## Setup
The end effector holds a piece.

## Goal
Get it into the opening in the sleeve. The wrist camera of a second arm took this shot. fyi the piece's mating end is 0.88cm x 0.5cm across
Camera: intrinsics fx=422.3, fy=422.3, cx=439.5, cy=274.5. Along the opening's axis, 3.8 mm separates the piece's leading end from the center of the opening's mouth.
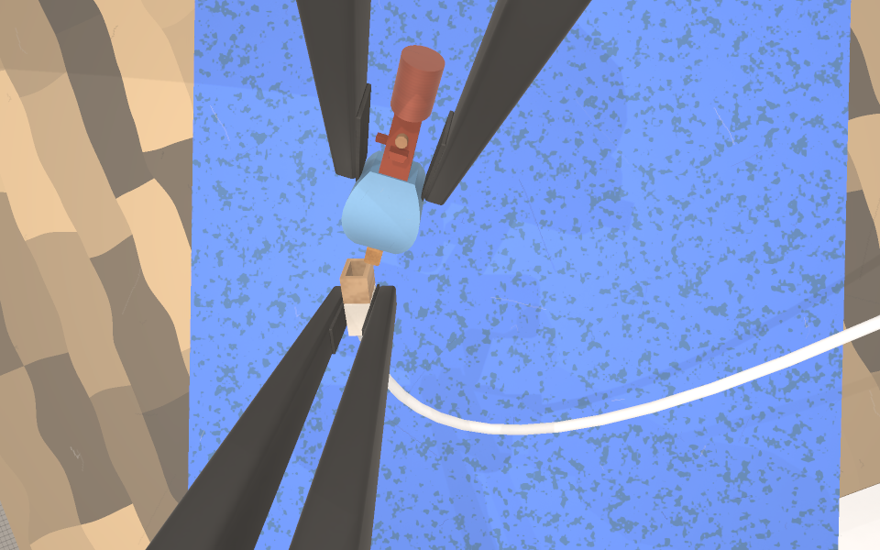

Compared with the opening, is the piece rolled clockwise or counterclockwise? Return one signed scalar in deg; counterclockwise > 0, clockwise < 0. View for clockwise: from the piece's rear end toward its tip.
-2

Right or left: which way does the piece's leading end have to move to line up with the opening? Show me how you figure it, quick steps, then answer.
Tip at (373, 257), opening at (356, 268)
Gap along the axis ≈ 3.8 mm
Pushed straight in, it lands at (374, 267)
Its miss has a component of 17.8 px right
Scale that way ≈ 3.09 px/mm
Offset = 17.8 / 3.09 = 5.8 mm
So: left

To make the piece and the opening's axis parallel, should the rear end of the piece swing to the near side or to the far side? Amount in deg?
far side, 11°

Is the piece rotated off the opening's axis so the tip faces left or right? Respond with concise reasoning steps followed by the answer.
Tip at (373, 257)
50 mm back along its center line: (411, 105)
If it were straight, that would be at (355, 90)
The difference has a component of 52.1 px right
At about 3.91 px/mm, that's 52.1 / 3.91 = 13.3 mm
Its rear end leans asin(13.3 / 50) = 15° that way, so its tip points left
So: left
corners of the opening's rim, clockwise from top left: (350, 260), (367, 260), (362, 275), (345, 275)
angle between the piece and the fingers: 37°
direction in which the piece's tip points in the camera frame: [-0.29, 0.74, 0.61]
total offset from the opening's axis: 5.8 mm
